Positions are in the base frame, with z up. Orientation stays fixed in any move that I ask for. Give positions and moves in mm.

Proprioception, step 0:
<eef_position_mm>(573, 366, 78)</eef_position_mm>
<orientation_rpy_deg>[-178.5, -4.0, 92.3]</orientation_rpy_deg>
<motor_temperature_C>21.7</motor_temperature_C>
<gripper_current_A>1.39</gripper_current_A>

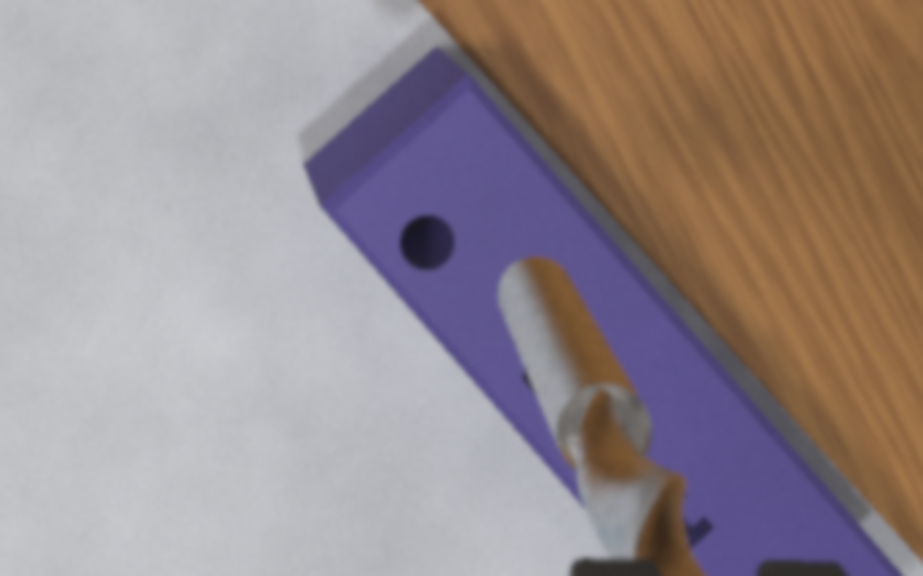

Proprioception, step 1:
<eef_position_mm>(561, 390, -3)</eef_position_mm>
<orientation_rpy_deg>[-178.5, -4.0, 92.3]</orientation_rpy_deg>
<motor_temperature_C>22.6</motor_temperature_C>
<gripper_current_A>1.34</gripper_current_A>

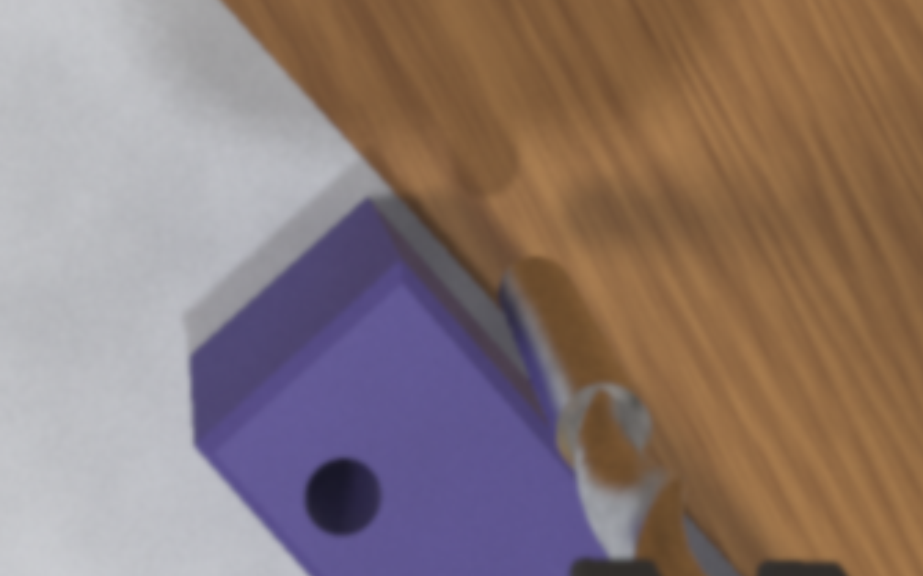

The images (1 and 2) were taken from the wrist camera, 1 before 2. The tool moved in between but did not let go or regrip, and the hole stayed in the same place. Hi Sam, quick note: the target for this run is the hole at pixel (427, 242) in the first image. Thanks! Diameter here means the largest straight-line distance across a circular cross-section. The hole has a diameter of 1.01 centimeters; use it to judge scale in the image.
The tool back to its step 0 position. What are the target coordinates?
(573, 366, 78)
